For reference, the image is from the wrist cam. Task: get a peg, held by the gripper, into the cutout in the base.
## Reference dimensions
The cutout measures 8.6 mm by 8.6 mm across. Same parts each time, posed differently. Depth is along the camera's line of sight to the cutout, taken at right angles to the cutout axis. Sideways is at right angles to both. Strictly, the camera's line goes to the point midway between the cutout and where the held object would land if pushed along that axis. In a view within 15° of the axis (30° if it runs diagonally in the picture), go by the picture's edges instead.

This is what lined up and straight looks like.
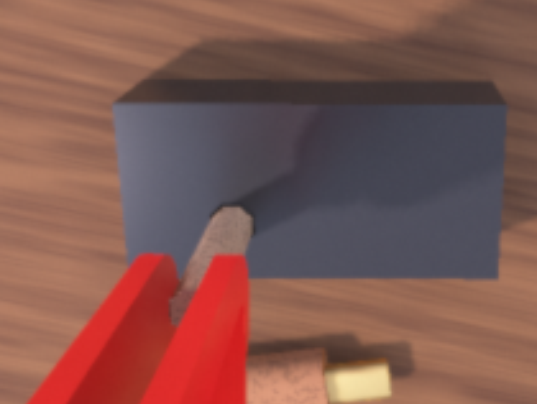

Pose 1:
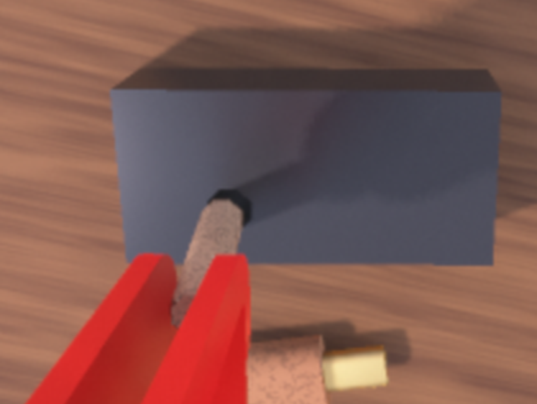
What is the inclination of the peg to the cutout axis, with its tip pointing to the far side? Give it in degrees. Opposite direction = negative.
-1
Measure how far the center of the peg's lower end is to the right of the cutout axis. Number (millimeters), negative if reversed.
-0.6
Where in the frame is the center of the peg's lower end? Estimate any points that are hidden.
(222, 218)
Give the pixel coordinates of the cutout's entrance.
(229, 210)
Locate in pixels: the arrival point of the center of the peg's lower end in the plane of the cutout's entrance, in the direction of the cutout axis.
(224, 214)
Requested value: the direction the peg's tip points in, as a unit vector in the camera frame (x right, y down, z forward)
[-0.06, -0.36, 0.93]
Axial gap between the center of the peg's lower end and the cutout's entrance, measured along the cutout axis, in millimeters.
2.3 mm

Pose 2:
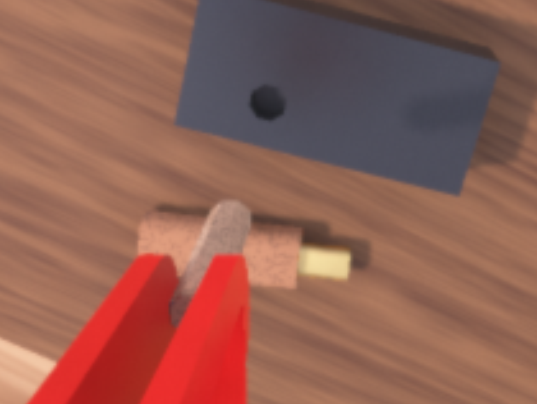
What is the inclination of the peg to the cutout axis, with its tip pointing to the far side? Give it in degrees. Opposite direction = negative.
-2
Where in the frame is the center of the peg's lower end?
(231, 217)
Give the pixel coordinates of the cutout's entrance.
(267, 102)
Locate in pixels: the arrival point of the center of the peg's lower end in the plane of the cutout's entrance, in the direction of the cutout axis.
(263, 146)
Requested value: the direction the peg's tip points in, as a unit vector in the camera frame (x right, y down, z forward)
[0.00, -0.36, 0.93]
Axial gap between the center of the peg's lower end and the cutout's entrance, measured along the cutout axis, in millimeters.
49.0 mm

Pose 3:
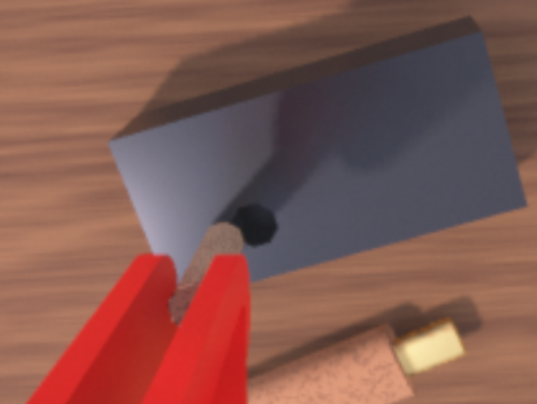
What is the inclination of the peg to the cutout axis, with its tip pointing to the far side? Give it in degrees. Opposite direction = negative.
+7
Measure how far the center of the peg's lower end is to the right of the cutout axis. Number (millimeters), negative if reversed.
-4.3
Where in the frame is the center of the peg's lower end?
(223, 241)
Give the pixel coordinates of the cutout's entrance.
(254, 225)
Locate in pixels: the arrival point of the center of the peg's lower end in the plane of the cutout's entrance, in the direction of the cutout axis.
(224, 238)
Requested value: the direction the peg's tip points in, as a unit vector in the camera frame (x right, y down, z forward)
[-0.06, -0.20, 0.98]
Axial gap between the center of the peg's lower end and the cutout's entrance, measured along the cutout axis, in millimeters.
1.5 mm

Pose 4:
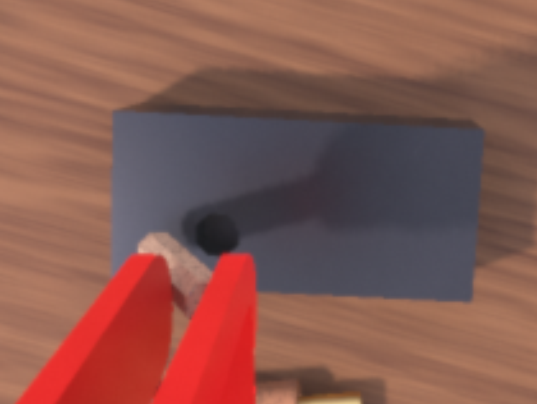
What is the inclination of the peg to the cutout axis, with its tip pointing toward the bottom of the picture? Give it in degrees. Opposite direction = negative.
0
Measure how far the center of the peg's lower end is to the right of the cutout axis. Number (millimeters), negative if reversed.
-9.9
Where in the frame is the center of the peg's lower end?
(157, 251)
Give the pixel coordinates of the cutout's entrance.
(217, 235)
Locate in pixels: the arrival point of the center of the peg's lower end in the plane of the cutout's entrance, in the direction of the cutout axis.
(167, 241)
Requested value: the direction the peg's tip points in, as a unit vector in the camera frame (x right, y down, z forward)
[-0.45, -0.14, 0.88]
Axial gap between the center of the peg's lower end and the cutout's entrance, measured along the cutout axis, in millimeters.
8.0 mm
